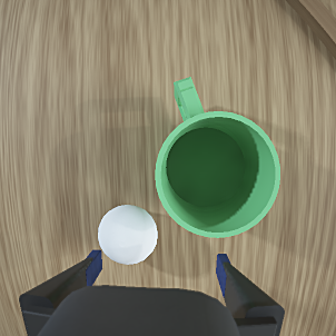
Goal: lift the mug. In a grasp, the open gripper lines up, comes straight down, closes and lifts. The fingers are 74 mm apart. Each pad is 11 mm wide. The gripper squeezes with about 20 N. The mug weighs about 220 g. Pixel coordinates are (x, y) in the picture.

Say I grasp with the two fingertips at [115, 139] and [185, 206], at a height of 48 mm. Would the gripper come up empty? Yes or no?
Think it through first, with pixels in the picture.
Way in: a finger hits the mug at [188, 229].
Answer: Yes
